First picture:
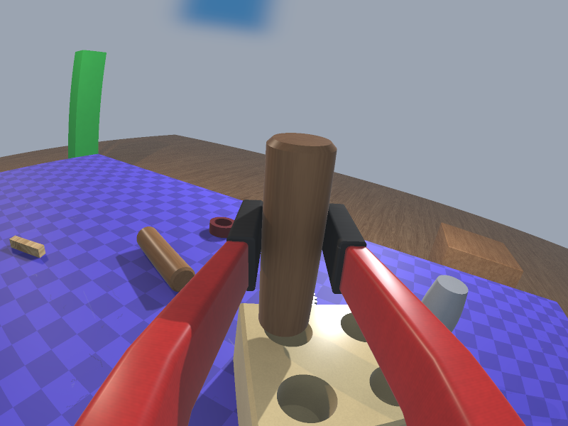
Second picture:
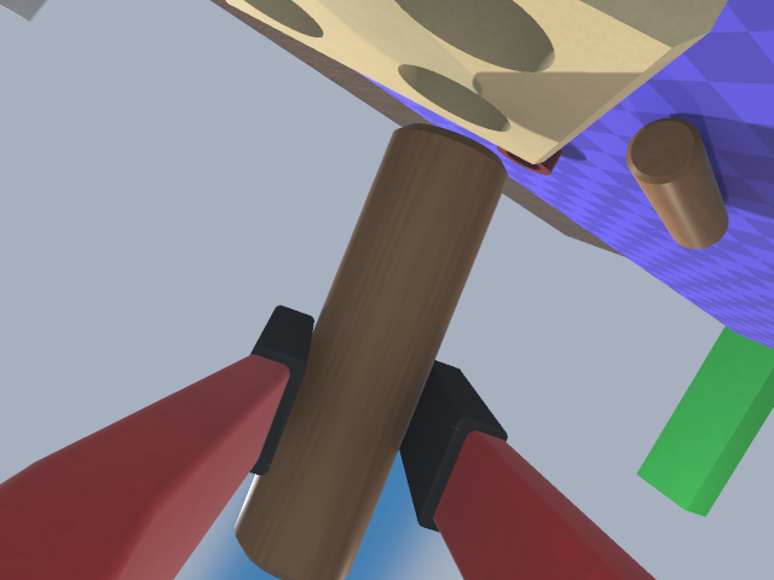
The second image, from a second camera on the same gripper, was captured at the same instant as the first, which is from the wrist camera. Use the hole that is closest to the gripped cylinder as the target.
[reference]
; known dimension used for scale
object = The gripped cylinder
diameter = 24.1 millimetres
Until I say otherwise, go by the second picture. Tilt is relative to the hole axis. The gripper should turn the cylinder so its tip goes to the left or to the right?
So the tip goes to the right.
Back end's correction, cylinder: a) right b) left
b
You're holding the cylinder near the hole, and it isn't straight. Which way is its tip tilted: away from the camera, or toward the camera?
away
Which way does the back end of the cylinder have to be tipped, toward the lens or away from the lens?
Away from the lens
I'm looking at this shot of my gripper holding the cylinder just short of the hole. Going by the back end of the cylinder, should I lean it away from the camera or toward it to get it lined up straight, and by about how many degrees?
Away from the camera, 6°
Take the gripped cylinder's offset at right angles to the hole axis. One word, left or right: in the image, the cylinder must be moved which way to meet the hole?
left
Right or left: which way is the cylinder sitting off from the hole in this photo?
right
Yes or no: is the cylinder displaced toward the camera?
Yes
